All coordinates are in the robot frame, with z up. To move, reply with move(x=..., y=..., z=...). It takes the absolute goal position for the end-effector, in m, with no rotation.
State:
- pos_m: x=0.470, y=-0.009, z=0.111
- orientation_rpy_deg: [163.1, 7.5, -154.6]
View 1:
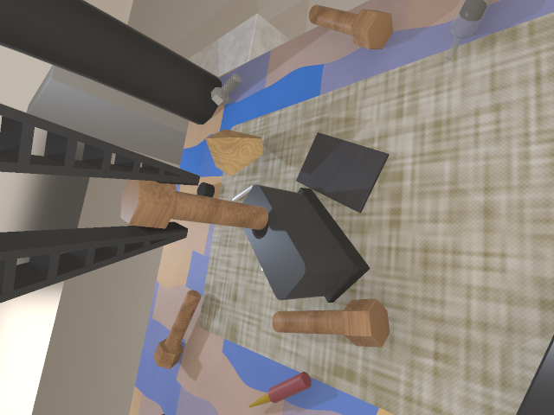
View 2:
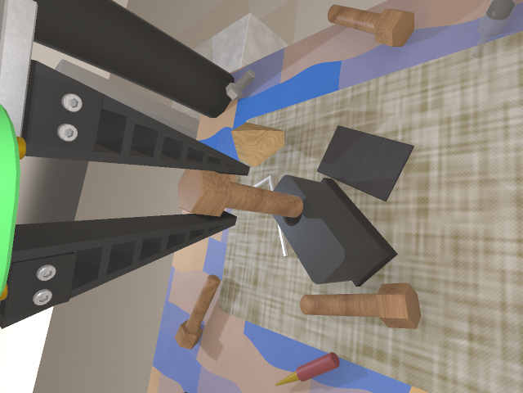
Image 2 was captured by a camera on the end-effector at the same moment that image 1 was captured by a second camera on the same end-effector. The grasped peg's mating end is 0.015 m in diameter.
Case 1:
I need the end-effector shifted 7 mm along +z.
move(x=0.470, y=-0.009, z=0.118)
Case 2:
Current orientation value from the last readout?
[163.1, 7.5, -154.6]
